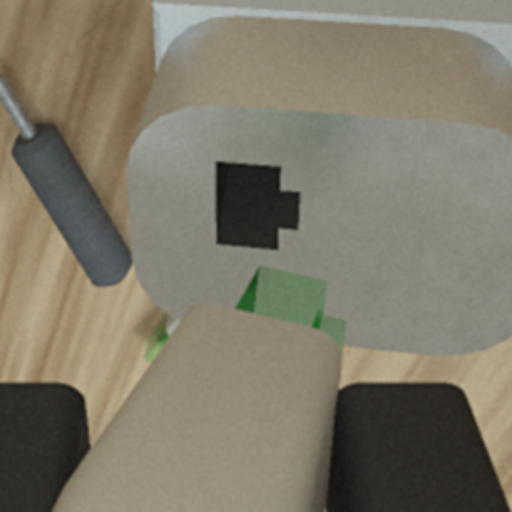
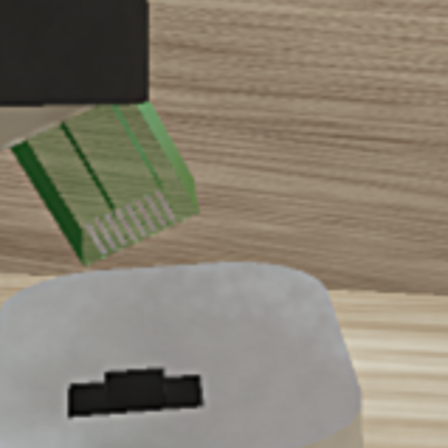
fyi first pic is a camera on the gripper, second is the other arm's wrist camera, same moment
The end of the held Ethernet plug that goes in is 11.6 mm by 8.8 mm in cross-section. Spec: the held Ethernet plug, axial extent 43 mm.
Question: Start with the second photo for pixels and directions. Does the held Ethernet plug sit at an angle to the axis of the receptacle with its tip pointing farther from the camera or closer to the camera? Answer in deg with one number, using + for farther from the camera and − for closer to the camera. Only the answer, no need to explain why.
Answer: 9
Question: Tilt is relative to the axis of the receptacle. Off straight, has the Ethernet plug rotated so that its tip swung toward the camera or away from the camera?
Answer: Away from the camera
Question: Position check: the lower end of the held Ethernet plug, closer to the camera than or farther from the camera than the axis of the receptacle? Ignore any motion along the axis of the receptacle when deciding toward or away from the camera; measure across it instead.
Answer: Farther
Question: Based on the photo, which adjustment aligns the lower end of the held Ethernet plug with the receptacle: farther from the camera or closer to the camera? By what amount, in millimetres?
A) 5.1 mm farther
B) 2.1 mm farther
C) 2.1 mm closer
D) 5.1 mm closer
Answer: D
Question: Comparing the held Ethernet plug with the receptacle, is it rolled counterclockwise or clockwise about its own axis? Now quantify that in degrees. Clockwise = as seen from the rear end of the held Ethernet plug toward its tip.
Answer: Clockwise, 2°
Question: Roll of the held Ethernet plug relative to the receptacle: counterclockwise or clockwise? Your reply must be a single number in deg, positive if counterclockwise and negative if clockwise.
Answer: -2
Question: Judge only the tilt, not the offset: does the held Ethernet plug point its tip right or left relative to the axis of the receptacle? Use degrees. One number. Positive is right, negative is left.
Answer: 25
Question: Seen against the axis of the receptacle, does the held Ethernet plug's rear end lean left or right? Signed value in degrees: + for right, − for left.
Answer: -25
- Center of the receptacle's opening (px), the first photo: [247, 206]
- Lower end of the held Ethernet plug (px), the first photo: [286, 331]
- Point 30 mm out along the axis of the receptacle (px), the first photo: [212, 476]
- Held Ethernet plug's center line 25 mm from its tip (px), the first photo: [218, 500]
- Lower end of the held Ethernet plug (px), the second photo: [141, 224]
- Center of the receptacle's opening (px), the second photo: [135, 395]
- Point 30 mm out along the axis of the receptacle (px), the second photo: [119, 79]
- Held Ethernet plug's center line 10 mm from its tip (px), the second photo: [90, 138]
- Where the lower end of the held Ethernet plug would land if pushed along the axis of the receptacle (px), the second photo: [148, 371]
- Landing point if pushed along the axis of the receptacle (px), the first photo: [293, 219]
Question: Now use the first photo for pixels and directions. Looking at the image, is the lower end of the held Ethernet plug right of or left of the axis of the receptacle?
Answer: Right
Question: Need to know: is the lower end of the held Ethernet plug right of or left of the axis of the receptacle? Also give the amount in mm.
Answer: Right, 5.2 mm
